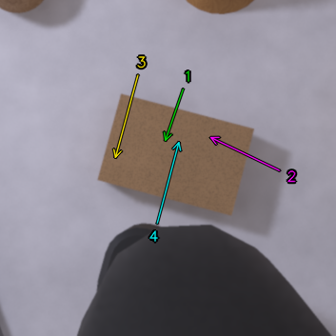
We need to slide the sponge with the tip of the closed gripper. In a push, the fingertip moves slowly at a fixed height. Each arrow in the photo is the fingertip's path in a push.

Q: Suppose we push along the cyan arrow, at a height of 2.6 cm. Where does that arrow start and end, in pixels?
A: From [157, 223] to [178, 142]

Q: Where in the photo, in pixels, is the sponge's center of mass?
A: [176, 155]

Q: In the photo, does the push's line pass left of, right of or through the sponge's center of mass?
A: Through it

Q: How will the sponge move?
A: It slides along with almost no turn.
